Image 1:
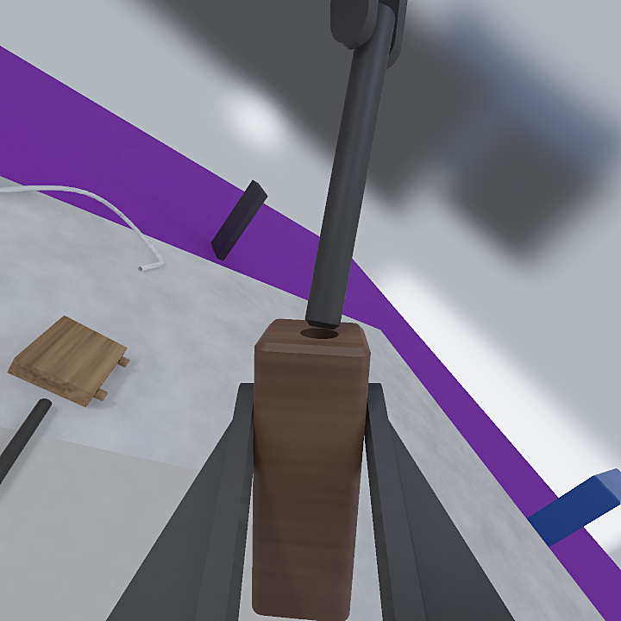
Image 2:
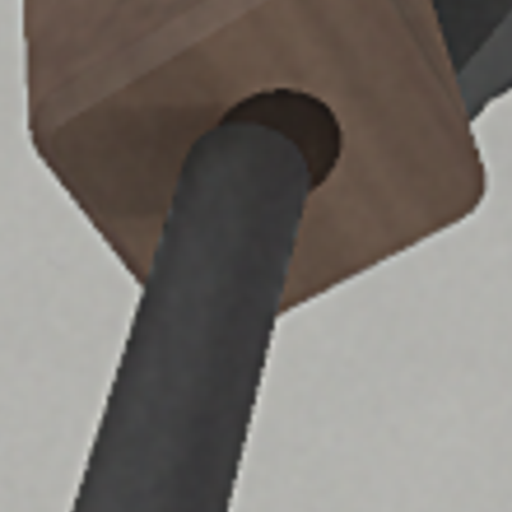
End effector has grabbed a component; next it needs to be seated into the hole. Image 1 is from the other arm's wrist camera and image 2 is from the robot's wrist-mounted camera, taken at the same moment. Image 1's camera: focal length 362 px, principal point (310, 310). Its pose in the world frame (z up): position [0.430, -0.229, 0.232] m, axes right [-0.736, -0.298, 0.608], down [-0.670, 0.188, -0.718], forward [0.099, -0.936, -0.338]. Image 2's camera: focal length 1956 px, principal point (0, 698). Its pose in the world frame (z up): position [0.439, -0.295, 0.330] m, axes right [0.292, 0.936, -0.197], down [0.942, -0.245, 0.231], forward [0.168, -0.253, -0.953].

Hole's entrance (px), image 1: (319, 333)
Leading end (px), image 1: (321, 327)
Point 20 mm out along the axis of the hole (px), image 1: (324, 238)
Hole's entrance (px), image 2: (274, 148)
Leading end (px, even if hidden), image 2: (248, 167)
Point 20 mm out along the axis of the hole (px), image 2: (315, 353)
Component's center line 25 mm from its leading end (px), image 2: (172, 435)
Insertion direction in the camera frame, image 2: [-0.02, -0.75, 0.66]
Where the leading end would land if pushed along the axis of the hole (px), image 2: (247, 159)
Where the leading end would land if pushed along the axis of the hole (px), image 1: (321, 331)
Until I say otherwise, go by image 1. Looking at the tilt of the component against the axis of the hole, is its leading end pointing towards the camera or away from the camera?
Towards
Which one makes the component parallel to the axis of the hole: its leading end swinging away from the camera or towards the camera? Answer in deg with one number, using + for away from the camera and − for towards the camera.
13
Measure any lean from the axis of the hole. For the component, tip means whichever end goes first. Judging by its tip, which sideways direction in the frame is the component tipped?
Left
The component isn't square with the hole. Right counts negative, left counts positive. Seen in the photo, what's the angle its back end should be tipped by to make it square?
7°
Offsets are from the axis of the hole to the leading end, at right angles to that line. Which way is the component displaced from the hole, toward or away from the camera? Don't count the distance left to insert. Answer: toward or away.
away
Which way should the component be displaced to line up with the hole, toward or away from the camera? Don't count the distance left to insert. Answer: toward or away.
toward
